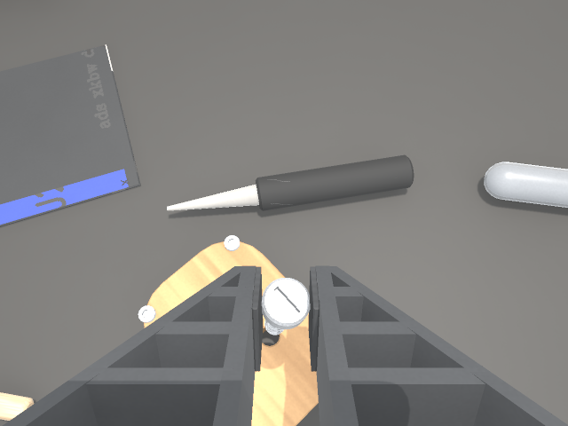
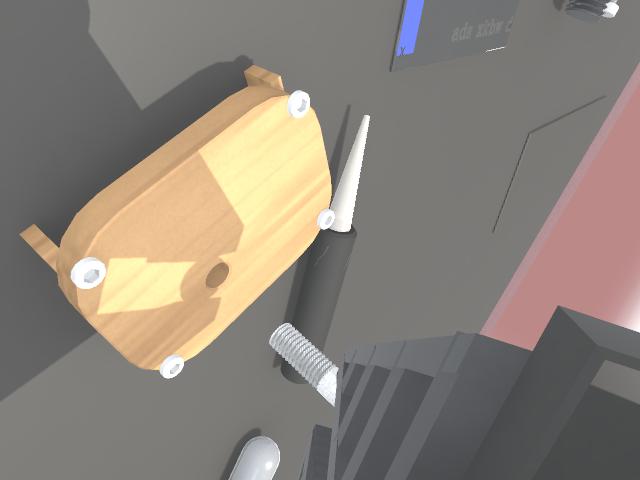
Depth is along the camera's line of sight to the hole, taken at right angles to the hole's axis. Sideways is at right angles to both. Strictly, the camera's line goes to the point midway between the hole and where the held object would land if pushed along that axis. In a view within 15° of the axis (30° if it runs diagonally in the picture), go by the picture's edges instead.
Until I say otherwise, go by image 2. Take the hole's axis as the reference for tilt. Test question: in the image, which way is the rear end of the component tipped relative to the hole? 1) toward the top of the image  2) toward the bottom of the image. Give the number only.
2
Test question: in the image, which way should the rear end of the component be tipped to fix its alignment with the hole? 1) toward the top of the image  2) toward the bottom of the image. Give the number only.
1
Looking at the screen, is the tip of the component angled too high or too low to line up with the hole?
Too high
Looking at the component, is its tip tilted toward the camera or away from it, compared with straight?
toward
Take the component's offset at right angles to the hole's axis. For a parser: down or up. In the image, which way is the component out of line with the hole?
down
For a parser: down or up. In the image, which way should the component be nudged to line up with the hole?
up
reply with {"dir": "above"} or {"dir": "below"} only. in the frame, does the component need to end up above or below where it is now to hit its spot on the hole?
{"dir": "above"}
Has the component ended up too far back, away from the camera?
Yes
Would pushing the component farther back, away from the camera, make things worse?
Yes
